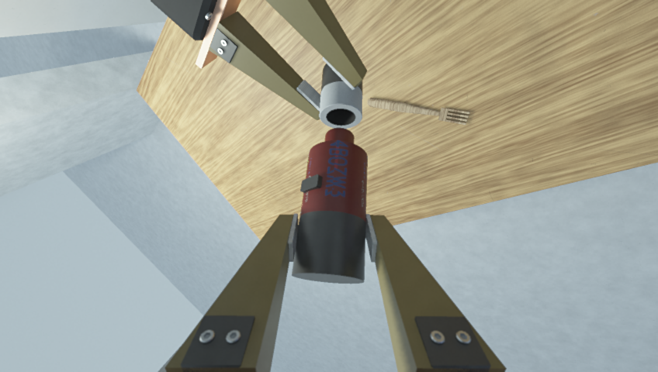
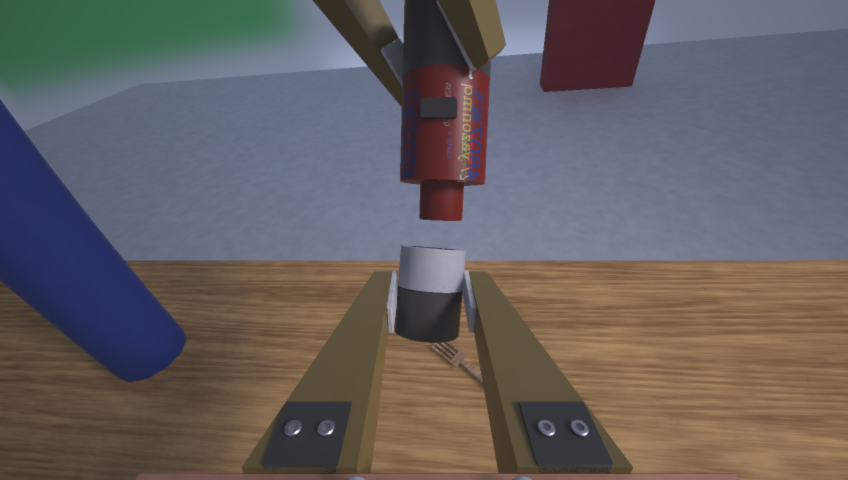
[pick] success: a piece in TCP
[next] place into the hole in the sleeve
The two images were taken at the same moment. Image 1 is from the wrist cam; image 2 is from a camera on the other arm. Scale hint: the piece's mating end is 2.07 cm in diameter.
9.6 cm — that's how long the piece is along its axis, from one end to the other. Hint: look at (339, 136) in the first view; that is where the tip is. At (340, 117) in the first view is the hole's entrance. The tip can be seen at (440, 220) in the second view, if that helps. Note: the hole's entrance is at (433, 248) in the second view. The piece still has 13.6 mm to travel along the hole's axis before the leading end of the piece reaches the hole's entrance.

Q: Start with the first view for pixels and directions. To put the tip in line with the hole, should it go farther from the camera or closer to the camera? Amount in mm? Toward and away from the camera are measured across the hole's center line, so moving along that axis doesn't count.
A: Closer, 2.9 mm

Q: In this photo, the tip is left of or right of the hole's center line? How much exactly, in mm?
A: Left, 0.2 mm

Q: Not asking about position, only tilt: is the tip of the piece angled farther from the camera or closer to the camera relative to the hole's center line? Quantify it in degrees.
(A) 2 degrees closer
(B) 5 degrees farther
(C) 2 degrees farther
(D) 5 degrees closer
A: B

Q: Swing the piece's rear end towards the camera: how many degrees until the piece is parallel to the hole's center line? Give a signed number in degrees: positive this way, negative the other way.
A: -5

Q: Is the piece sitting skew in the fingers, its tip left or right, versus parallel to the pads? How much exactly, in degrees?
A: Right, 5 degrees
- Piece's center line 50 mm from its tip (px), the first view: (334, 201)
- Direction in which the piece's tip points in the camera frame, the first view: [0.09, -0.90, 0.43]
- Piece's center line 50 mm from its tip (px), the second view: (444, 112)
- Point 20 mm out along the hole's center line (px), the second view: (436, 205)
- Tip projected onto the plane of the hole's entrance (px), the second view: (438, 248)
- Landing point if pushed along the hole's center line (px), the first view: (340, 119)
